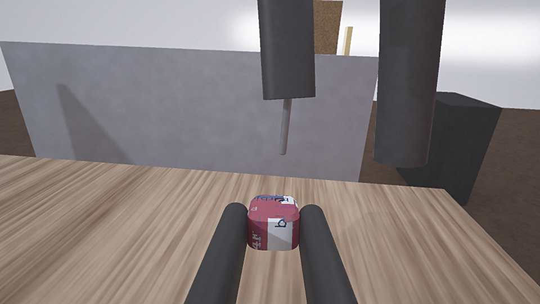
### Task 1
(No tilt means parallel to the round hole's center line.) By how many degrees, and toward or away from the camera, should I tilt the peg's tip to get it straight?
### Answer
5 degrees, toward the camera.
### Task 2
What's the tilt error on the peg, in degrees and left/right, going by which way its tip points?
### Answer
4° left
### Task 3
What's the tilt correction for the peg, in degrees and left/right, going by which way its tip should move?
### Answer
4° right
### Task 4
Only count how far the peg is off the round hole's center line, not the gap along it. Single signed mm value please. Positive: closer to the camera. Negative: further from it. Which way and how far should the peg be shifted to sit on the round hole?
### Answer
4.7
